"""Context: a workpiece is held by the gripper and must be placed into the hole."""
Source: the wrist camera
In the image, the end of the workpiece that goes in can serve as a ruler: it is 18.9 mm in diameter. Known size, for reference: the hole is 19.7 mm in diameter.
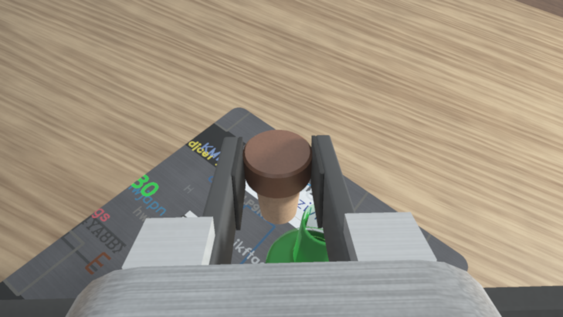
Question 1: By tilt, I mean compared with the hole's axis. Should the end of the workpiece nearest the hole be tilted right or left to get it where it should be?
left
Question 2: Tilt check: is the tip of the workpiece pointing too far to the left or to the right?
right
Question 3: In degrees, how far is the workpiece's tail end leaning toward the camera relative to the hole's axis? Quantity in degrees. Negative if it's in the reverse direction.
-5.3
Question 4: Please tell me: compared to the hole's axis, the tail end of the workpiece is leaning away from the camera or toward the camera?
away
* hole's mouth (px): [326, 222]
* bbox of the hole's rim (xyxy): [304, 204, 347, 242]
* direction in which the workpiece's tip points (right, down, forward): [0.01, 0.72, 0.70]
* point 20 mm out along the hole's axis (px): [334, 198]
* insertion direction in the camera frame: [-0.08, 0.63, 0.78]
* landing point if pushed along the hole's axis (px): [277, 216]
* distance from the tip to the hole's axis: 22.2 mm
